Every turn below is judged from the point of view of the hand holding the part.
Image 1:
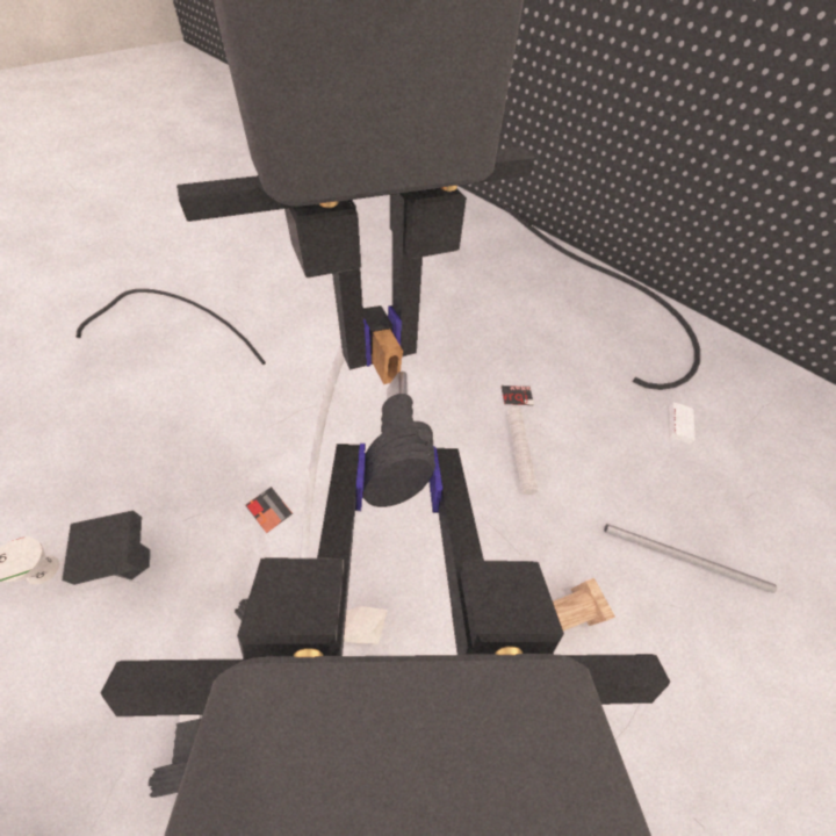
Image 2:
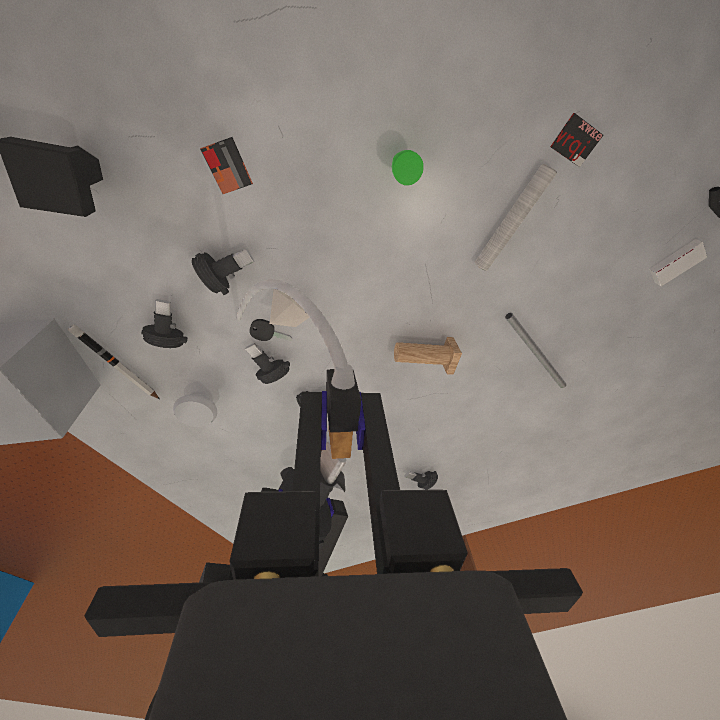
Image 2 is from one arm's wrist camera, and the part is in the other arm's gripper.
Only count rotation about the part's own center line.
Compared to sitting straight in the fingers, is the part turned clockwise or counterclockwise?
clockwise
